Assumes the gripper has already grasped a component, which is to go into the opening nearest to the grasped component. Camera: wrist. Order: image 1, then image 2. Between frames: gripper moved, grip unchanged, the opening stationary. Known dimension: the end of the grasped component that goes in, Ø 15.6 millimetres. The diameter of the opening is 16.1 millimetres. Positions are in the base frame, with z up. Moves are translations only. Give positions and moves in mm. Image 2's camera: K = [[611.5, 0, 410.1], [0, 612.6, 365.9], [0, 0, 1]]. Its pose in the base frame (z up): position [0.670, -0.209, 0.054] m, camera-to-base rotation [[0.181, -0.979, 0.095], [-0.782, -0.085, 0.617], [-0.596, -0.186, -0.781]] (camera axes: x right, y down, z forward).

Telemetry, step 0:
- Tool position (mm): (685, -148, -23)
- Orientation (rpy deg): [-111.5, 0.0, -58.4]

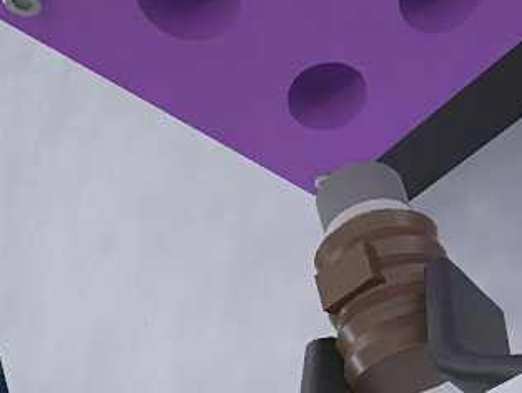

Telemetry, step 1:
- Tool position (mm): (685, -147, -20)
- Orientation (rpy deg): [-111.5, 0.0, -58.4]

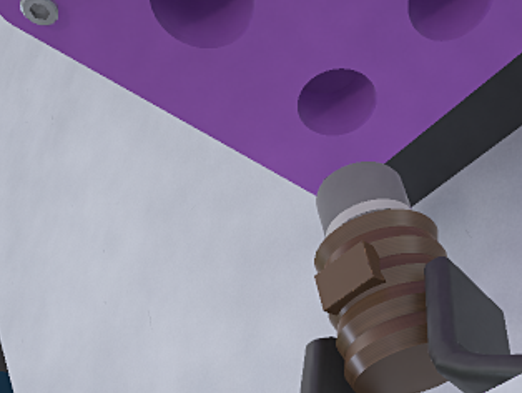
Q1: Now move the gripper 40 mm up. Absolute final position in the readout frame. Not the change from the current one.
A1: (685, -147, 20)

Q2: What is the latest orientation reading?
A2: [-111.5, 0.0, -58.4]

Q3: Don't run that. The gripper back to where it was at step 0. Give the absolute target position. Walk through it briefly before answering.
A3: Now at (685, -147, -20)
Move by (0, -1, -3)
x: 685 + 0 = 685
y: -147 - 1 = -148
z: -20 - 3 = -23
So: (685, -148, -23)
